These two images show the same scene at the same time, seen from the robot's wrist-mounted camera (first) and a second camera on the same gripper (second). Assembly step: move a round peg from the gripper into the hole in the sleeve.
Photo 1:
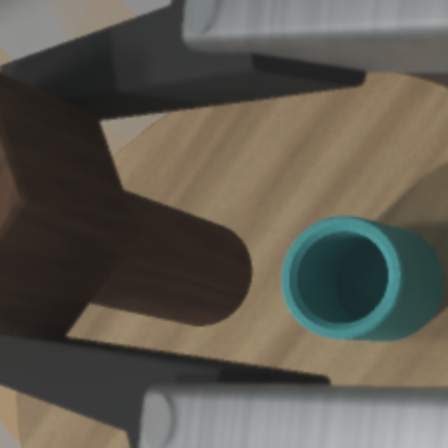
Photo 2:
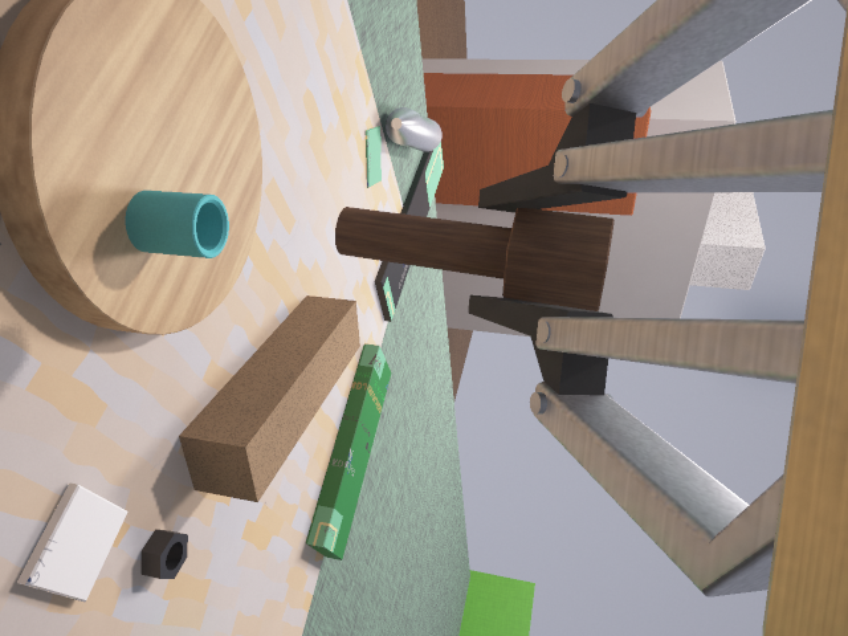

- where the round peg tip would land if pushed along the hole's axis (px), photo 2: (222, 221)
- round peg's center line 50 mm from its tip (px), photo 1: (22, 222)
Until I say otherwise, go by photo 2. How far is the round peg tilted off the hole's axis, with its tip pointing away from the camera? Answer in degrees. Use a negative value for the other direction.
1
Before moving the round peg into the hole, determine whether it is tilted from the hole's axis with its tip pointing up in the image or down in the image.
up
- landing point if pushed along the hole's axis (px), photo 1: (306, 288)
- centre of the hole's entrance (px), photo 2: (212, 226)
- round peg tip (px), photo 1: (202, 274)
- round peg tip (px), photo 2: (344, 230)
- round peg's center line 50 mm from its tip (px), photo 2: (514, 254)
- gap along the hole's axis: 40.3 mm
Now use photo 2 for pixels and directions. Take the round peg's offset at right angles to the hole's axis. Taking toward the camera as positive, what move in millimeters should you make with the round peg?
5.1 mm
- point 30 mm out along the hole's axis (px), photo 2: (304, 234)
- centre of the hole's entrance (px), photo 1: (340, 277)
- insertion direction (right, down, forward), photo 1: [0.59, -0.01, 0.81]
